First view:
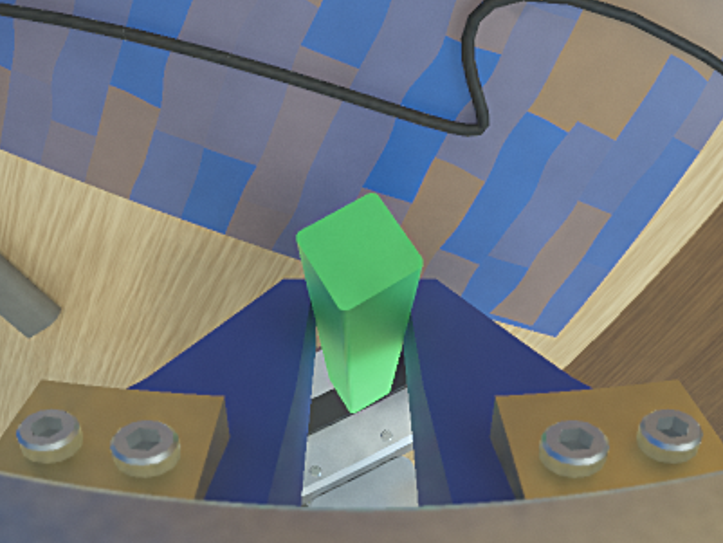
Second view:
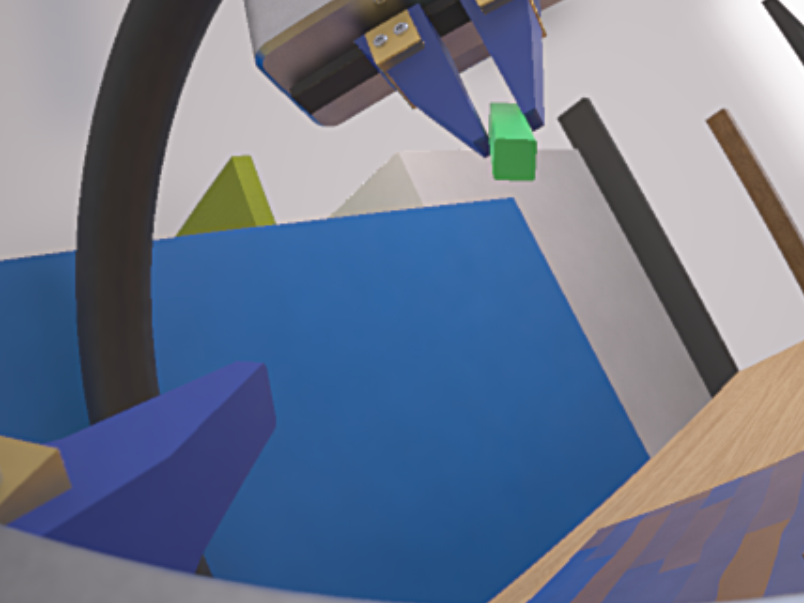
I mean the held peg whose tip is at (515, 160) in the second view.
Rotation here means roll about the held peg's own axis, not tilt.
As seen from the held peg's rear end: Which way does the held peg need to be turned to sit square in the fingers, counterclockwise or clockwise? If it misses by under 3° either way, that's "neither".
Clockwise

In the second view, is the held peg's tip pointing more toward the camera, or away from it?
Toward
